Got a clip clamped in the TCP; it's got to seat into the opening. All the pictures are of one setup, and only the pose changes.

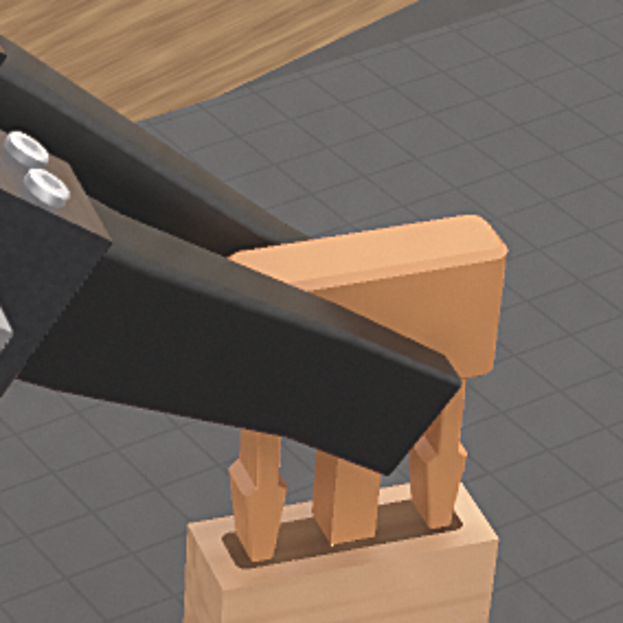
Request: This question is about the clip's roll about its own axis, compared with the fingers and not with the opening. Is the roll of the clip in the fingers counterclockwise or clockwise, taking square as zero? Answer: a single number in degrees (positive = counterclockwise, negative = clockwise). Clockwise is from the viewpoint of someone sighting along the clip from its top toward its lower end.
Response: 0

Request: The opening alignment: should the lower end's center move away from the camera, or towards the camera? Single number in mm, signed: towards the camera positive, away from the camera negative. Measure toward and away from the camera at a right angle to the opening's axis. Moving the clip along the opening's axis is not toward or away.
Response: 0.0

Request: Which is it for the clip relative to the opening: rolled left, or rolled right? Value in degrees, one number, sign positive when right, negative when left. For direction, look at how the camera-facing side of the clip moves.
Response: 0

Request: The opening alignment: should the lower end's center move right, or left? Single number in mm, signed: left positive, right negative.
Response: 0.0
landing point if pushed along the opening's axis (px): (342, 531)

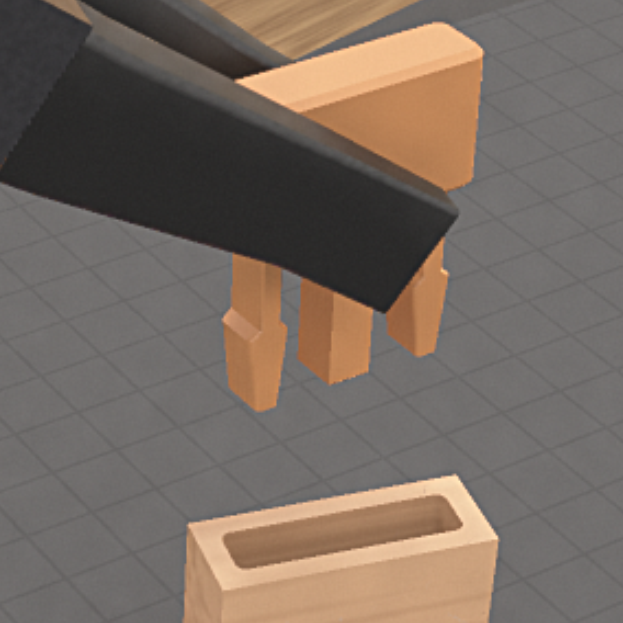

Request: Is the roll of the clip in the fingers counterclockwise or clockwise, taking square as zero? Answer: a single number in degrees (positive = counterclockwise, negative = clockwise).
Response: +14

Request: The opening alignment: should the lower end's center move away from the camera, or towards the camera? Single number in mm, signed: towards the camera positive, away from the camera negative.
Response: +7.0

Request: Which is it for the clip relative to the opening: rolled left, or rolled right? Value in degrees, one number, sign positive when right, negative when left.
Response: +14

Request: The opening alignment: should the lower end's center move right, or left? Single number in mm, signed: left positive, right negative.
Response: -3.1
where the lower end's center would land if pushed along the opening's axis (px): (322, 498)

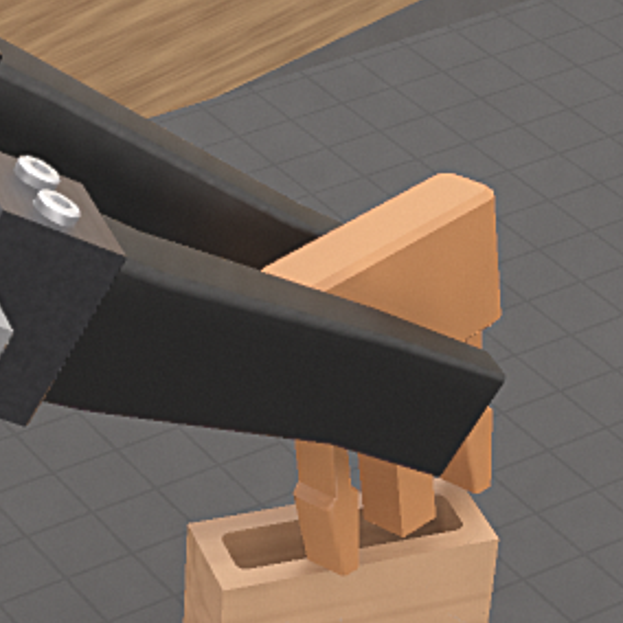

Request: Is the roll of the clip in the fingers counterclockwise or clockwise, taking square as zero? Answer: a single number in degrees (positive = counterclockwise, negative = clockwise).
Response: +24

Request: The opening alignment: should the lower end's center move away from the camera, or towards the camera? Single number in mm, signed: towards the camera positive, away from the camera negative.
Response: +1.7

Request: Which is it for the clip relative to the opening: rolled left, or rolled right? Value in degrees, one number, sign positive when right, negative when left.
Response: +24

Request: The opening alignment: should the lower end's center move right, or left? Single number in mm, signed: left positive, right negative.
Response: +7.6
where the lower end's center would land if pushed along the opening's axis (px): (399, 528)
